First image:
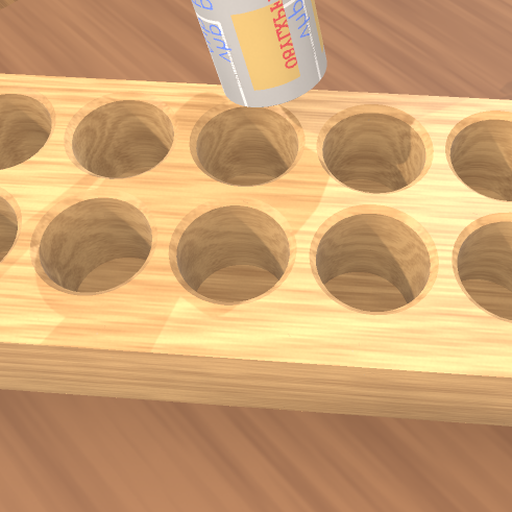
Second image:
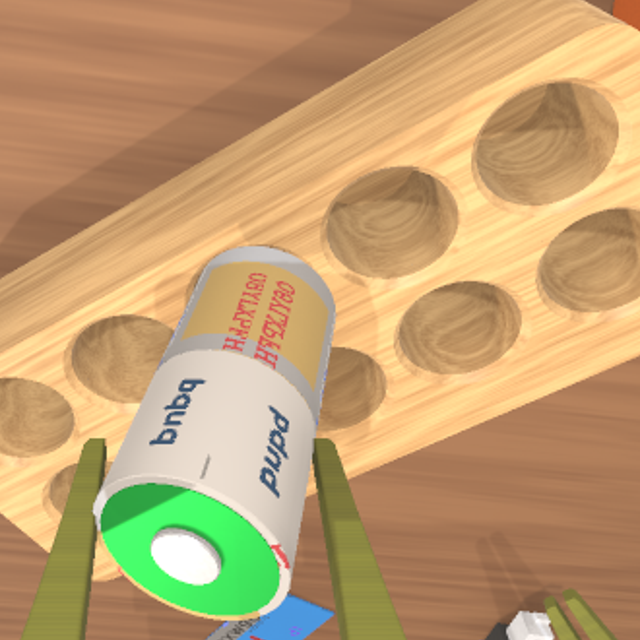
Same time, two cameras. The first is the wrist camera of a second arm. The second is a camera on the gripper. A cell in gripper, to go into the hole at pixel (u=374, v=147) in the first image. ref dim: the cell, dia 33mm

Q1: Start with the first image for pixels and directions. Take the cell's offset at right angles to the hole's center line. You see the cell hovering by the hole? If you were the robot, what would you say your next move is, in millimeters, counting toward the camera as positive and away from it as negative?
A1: +11 mm
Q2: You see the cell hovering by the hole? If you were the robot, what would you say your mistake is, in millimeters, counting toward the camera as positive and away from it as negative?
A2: -11 mm
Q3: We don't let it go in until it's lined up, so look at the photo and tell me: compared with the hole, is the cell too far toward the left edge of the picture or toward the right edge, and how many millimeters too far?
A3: Toward the left edge, 33 mm
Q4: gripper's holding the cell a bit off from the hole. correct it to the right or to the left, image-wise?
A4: to the right
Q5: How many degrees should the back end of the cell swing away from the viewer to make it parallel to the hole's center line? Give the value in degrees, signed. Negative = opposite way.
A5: -10
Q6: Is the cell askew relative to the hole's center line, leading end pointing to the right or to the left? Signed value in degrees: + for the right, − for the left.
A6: 14
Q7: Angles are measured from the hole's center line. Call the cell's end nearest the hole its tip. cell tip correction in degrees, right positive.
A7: -14
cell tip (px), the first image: [274, 75]
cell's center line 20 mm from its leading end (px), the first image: [257, 14]
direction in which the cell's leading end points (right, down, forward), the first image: [0.23, 0.62, 0.75]
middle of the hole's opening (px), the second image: [394, 230]
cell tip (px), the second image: [265, 304]
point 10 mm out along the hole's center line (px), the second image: [405, 255]
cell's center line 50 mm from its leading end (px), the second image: [206, 491]
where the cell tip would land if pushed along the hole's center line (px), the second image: [258, 258]
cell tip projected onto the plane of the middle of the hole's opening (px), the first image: [275, 114]
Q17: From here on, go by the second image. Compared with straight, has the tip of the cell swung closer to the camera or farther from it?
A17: farther
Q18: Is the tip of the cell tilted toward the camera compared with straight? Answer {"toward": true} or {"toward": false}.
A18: {"toward": false}
